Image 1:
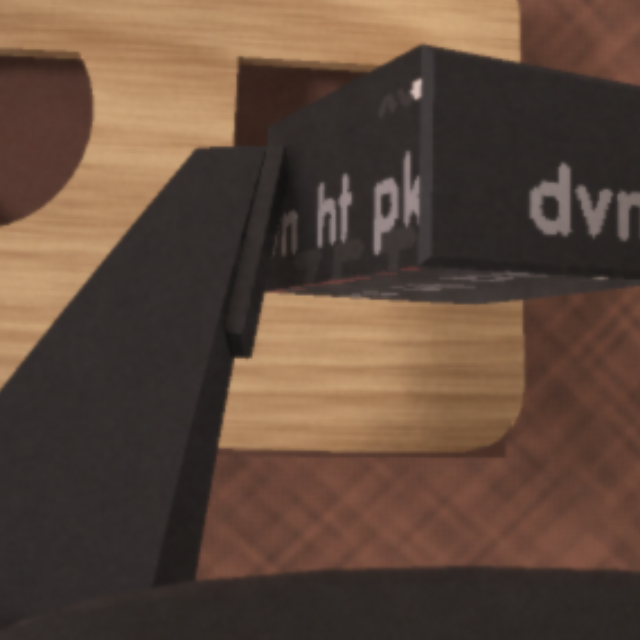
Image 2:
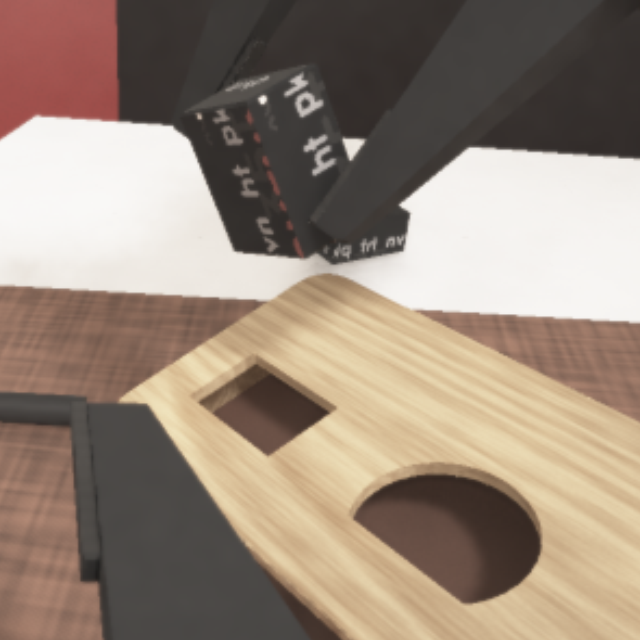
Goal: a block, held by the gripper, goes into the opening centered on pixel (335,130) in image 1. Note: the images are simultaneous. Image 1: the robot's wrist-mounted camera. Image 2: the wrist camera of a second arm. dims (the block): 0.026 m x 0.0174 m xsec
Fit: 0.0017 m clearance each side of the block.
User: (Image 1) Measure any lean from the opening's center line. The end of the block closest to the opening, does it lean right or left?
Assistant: It leans left.
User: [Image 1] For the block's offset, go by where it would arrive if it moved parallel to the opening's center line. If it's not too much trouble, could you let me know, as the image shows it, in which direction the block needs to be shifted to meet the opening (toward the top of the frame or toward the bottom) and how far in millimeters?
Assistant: Toward the top of the frame, 18.6 mm
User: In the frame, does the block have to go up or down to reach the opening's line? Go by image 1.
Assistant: It has to go up in the frame.
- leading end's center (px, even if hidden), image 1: (373, 220)
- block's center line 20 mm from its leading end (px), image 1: (469, 194)
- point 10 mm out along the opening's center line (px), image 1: (341, 113)
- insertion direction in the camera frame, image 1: [-0.21, 0.24, 0.95]
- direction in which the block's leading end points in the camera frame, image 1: [-0.53, 0.20, 0.83]
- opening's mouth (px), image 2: (260, 401)
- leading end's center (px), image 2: (299, 238)
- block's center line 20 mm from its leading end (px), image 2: (267, 154)
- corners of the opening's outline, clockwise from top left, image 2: (188, 395), (254, 352), (338, 407), (267, 456)
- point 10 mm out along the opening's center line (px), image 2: (254, 371)
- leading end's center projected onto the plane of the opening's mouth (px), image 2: (316, 358)
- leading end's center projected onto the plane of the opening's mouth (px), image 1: (341, 258)
